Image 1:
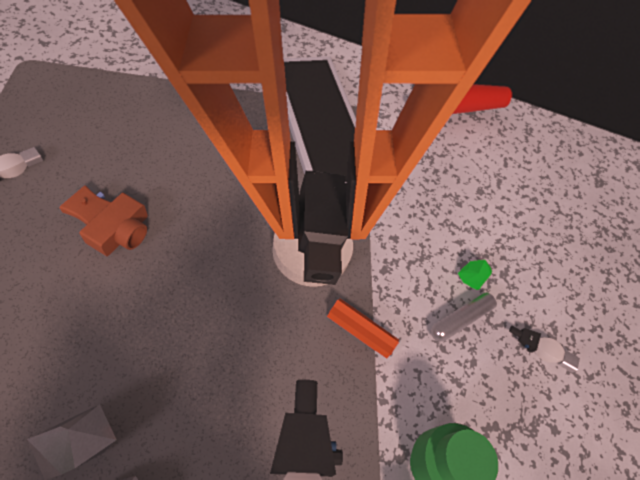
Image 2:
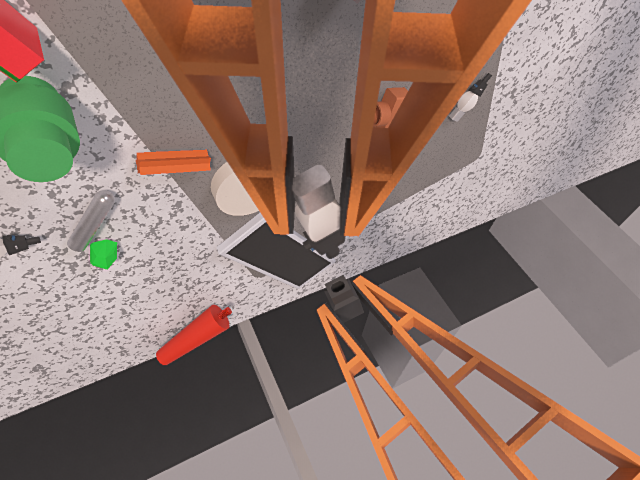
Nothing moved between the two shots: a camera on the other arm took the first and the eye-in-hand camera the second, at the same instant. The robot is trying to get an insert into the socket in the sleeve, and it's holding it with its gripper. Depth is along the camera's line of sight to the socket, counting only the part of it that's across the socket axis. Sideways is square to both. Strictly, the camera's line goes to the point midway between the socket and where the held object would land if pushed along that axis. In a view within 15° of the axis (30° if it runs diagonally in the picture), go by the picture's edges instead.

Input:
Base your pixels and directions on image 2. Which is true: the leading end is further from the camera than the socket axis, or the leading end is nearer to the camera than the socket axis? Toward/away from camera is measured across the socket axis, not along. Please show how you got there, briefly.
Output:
Image 2: leading end at [332, 253], socket at [337, 286]
Image 1: leading end at [306, 381], socket at [322, 277]
Let g be the gap along the axis, d the offset away from image 2's camera, and s the offset to the right in image 2
s ≈ 3.3 mm
In image 2 it looks 10.7 mm out along the axis: 0.36 g + 0.93 d - 0.02 s = 10.7
In image 1 it looks 22.9 mm out along the axis: 0.89 g + 0.45 d - 0.13 s = 22.9
Solving: g = 25.3 mm, d = 1.8 mm
=> further

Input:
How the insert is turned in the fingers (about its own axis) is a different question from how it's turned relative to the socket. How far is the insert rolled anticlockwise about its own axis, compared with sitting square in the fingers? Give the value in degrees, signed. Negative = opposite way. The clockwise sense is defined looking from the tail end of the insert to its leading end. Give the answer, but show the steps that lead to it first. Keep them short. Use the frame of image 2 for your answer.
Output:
Across its leading end, its midline runs from [326, 257] to [339, 250]
Square in the fingers, that would run from [326, 254] to [339, 253]
So it's rolled about 30° anticlockwise
=> 30

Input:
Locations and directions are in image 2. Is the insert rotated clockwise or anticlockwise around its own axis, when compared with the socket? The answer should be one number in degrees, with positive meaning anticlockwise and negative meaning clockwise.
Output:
5

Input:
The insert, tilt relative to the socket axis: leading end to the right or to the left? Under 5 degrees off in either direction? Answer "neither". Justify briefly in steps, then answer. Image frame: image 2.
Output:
Leading end at [332, 253]
30 mm back along its center line: [318, 209]
If it were straight, that would be at [315, 210]
The difference has a component of 3.9 px to the right
At about 3.58 px/mm, that's 3.9 / 3.58 = 1.1 mm
Its tail end leans asin(1.1 / 30) = 2° that way, so its leading end points to the left
=> neither

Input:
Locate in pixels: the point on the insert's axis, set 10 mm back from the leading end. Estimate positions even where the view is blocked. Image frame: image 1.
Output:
[304, 430]

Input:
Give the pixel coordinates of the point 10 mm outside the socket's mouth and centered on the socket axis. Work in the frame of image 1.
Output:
[322, 314]

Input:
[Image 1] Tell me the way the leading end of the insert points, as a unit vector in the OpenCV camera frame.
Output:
[0.03, -0.83, 0.55]

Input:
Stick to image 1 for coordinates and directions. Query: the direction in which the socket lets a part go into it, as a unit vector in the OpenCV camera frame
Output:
[0.00, -0.84, 0.54]

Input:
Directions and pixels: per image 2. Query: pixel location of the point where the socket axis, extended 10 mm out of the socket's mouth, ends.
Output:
[333, 277]

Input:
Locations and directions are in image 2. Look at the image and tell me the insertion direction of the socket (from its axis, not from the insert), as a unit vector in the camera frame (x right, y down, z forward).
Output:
[0.19, 0.43, 0.88]

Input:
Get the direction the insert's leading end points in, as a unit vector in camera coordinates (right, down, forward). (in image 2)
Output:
[0.15, 0.45, 0.88]

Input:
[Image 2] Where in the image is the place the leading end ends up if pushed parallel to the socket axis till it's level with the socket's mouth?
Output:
[343, 279]

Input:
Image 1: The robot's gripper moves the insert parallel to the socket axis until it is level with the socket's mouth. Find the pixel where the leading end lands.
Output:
[308, 278]

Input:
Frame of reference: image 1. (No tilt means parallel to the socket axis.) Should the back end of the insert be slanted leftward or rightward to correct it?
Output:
It should be slanted rightward.

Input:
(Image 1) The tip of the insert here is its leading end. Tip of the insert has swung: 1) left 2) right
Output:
2
